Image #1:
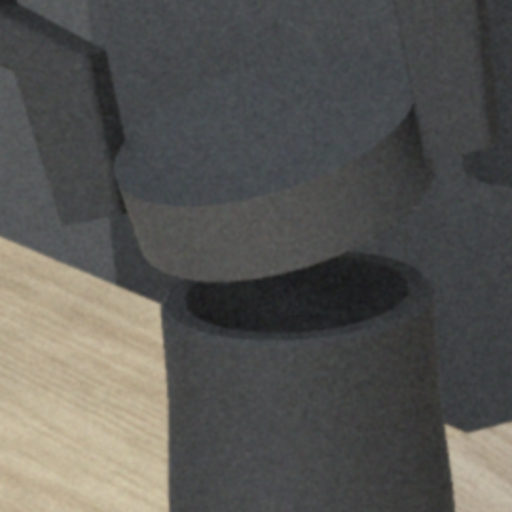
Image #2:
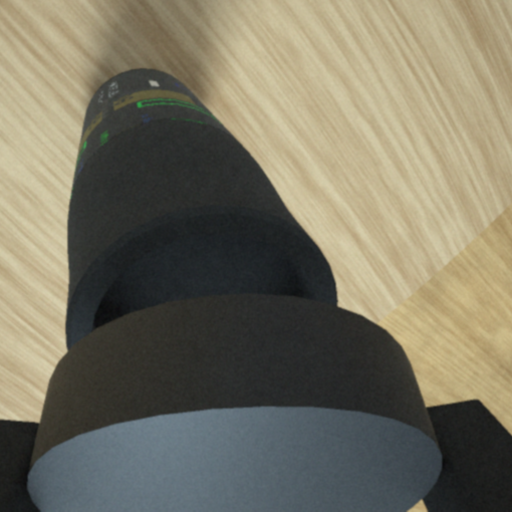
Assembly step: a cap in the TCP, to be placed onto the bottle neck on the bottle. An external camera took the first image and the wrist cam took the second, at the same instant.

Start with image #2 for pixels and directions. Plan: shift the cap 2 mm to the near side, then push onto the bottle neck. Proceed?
Not yet. Tilt the cap's rear end 12.3° right and 9.0° to the near side, pivoting on its leading end. Then make that move, and slide it straight on.

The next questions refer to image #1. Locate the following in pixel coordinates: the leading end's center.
(287, 200)

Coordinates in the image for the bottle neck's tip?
(296, 292)

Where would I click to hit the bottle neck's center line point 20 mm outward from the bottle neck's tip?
(288, 164)

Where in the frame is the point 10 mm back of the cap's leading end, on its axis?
(268, 140)

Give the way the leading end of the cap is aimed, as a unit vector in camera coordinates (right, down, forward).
[0.27, 0.83, 0.49]

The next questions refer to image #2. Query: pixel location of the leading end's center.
(231, 420)

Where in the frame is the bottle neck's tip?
(208, 338)

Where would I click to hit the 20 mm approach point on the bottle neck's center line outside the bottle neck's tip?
(242, 441)

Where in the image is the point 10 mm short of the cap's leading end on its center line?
(235, 493)

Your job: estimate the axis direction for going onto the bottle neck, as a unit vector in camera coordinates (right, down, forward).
[-0.18, -0.39, 0.90]

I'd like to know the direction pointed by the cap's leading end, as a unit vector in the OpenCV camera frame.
[-0.01, -0.57, 0.82]

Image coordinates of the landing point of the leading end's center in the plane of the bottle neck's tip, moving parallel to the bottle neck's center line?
(208, 347)

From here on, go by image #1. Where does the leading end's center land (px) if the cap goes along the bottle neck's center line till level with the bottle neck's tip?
(294, 296)
